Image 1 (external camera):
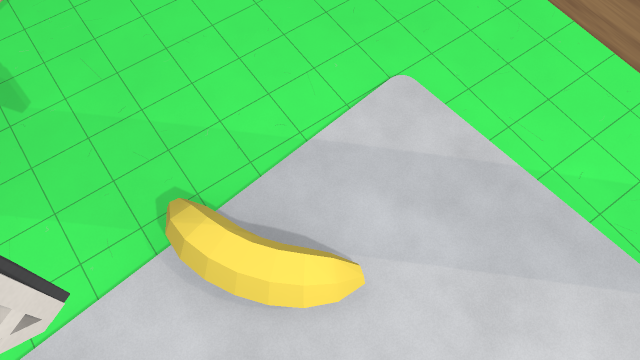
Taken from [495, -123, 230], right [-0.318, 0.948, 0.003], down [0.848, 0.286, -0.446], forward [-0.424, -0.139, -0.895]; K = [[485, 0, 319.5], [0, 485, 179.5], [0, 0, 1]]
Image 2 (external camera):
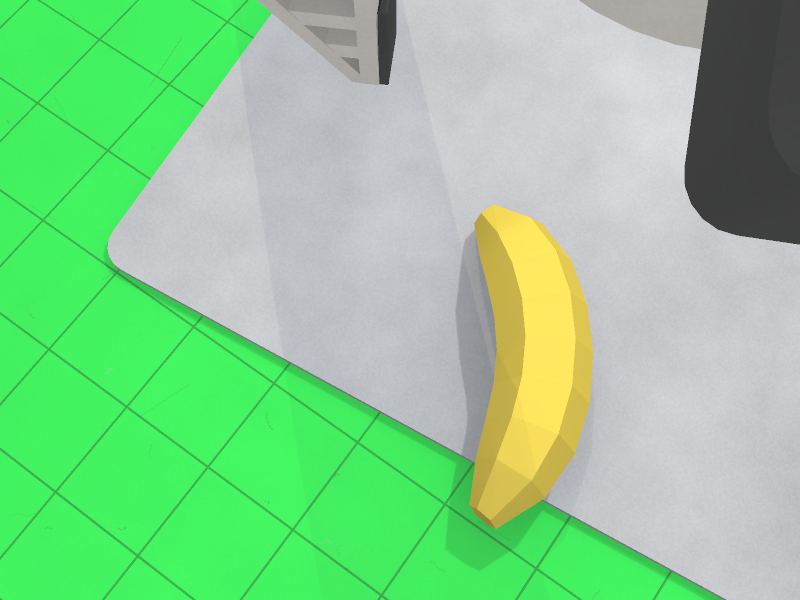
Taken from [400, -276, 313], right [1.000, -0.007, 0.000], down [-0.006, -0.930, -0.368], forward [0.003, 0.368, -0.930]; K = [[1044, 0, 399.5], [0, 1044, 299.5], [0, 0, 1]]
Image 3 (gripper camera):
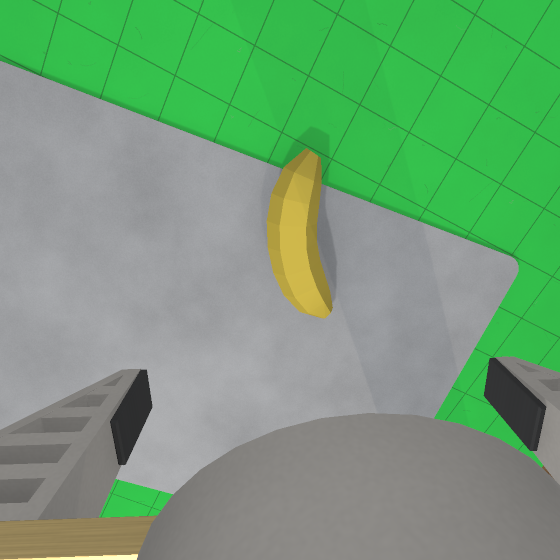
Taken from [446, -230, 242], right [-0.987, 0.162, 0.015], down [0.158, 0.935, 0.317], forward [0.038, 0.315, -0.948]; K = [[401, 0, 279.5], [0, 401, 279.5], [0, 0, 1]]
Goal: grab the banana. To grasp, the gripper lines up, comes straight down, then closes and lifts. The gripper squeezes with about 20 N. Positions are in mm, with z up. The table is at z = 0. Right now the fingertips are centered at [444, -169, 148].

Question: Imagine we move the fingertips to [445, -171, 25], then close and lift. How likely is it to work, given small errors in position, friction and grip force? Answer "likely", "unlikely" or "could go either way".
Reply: unlikely
